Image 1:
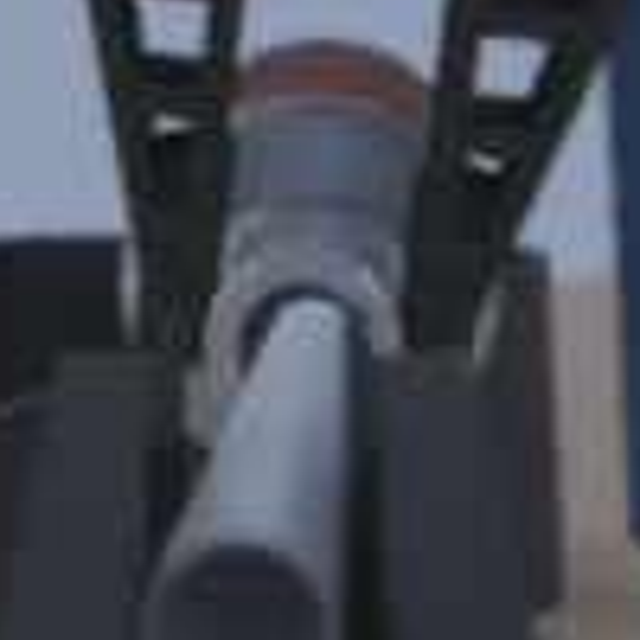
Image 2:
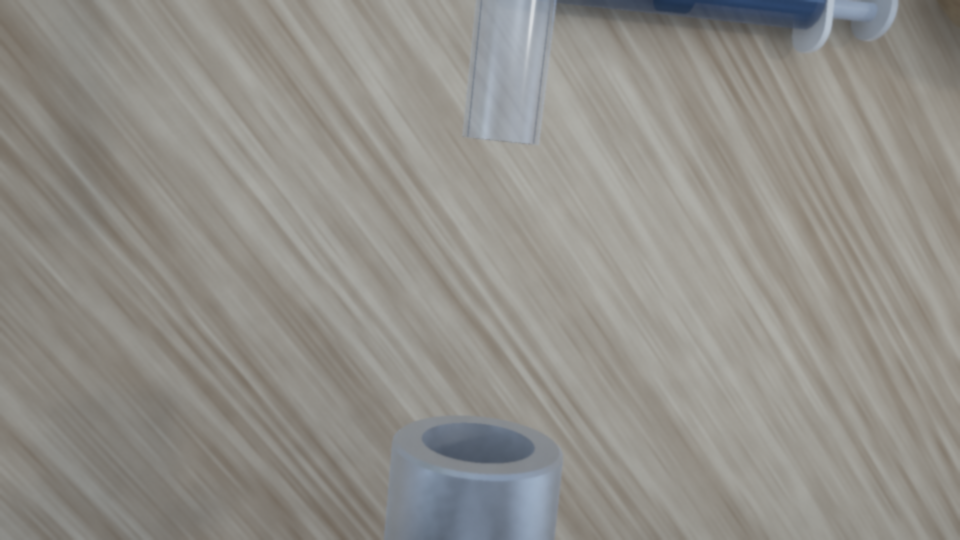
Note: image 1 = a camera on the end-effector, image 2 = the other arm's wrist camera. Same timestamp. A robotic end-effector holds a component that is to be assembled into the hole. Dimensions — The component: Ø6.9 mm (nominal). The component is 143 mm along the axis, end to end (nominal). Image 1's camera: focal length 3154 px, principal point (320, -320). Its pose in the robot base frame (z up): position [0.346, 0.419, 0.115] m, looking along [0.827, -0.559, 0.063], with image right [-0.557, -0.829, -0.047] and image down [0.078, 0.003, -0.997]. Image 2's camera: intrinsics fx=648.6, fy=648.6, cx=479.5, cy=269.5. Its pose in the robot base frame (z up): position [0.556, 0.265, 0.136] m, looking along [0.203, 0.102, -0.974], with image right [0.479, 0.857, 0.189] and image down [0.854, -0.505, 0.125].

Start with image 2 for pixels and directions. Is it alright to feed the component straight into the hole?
No. Swing the component's tail end 6° away from the camera, pivoting on its tip. Shift the component 6 mm away from the camera. Then guide it straight in.
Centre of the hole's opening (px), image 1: (301, 347)
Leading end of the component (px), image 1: (313, 342)
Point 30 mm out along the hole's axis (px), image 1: (293, 412)
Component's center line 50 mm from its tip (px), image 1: (299, 398)
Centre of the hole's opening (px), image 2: (478, 441)
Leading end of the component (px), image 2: (500, 140)
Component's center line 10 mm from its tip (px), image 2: (513, 24)
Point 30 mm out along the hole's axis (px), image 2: (506, 146)
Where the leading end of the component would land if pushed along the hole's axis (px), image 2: (470, 461)
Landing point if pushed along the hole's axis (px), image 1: (319, 285)
